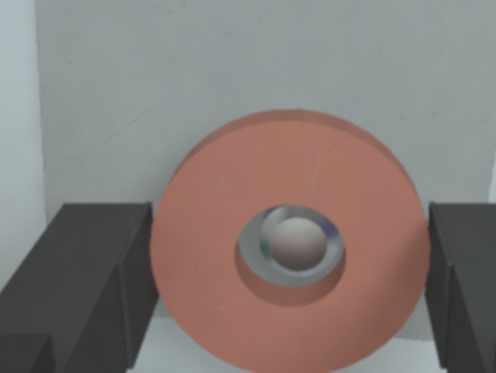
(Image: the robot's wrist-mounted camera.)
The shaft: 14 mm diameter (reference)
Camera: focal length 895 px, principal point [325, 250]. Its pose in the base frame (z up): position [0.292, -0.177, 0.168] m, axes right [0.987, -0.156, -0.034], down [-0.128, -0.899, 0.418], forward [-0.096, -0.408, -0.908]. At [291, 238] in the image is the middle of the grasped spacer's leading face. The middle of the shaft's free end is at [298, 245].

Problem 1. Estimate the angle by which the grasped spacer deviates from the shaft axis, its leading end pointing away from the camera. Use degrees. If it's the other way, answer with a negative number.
2
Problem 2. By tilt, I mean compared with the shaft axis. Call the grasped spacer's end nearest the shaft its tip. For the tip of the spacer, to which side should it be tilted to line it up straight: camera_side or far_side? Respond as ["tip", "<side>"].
["tip", "camera_side"]
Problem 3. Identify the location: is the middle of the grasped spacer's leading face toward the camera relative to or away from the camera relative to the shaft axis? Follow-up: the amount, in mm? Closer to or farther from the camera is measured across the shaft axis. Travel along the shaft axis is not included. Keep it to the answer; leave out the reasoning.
Toward, 4 mm
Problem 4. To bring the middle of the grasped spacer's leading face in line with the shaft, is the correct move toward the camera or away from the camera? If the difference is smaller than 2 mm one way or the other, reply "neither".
Away
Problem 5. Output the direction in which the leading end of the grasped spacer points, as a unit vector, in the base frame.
[-0.04, -0.02, -1.00]
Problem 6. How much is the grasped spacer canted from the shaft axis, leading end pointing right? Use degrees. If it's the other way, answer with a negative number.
-2
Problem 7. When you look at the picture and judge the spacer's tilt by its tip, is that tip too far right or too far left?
The tip is too far left.
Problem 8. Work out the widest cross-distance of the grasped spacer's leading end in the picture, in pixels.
266 px
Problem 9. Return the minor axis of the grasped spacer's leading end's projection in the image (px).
244 px
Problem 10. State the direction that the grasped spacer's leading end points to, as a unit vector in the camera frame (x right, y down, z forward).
[-0.01, -0.39, 0.92]
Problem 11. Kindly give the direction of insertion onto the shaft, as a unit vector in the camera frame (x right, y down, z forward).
[0.03, -0.42, 0.91]
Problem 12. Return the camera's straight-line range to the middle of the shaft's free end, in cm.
15.5 cm
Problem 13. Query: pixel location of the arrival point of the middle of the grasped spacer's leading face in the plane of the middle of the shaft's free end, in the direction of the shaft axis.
[294, 224]
